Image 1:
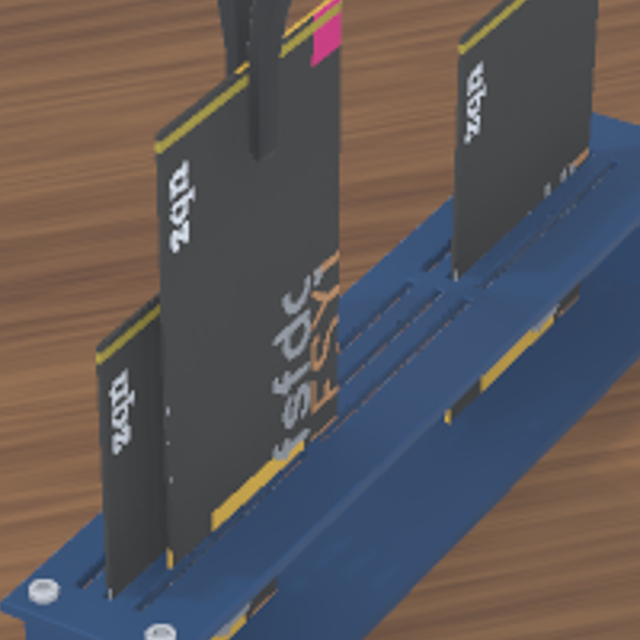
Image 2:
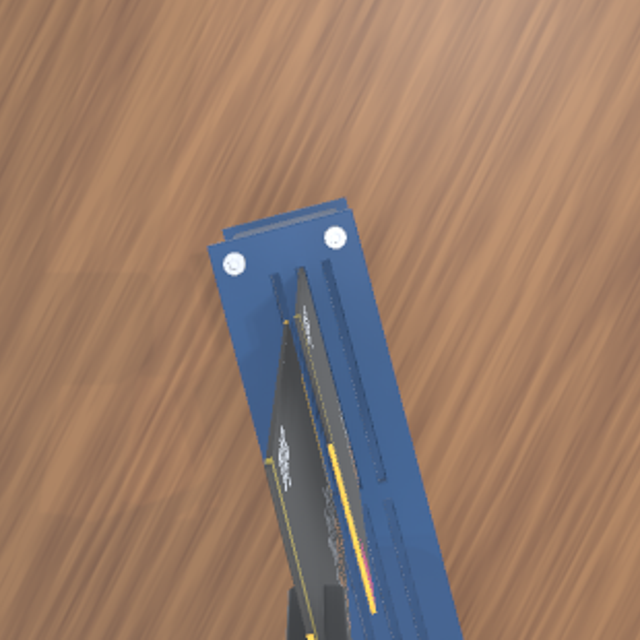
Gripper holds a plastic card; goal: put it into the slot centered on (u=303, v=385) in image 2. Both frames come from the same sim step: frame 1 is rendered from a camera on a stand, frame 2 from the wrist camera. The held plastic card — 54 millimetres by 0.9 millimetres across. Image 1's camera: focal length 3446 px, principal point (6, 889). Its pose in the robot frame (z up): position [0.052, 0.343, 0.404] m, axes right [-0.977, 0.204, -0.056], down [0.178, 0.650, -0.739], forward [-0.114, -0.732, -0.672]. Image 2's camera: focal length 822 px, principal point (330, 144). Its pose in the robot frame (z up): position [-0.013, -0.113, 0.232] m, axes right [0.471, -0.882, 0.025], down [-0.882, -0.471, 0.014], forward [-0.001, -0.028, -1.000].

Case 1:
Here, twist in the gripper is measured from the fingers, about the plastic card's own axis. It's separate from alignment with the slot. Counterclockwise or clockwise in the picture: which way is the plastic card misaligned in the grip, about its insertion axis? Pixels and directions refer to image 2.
counterclockwise
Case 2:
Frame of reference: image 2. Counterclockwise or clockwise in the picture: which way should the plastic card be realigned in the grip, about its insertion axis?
clockwise
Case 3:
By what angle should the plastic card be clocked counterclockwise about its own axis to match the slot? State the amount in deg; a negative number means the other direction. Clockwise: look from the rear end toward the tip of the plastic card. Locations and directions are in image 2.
0.6
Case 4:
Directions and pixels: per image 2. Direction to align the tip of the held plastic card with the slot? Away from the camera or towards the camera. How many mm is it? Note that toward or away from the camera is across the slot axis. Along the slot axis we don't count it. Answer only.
Towards, 10.0 mm
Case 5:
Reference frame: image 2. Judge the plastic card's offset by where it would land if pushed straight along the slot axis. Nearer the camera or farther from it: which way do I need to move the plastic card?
Nearer the camera.
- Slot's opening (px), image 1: (222, 527)
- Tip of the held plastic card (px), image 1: (254, 491)
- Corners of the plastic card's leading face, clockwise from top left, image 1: (172, 563), (329, 420), (333, 422), (176, 565)
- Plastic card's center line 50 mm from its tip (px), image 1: (252, 251)
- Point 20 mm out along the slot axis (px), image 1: (221, 434)
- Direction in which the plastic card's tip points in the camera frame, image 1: [0.06, 0.74, 0.67]
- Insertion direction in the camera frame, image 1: [0.06, 0.74, 0.67]
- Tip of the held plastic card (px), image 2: (314, 430)
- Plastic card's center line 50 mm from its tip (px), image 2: (315, 532)
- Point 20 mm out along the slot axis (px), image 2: (303, 414)
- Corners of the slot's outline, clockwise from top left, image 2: (271, 278), (278, 276), (335, 493), (328, 495)
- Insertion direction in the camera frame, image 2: [-0.02, -0.01, 1.00]
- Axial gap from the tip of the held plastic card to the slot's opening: 1.6 mm
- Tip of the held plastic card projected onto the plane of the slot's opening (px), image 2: (314, 427)
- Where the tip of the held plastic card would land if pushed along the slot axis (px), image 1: (254, 498)
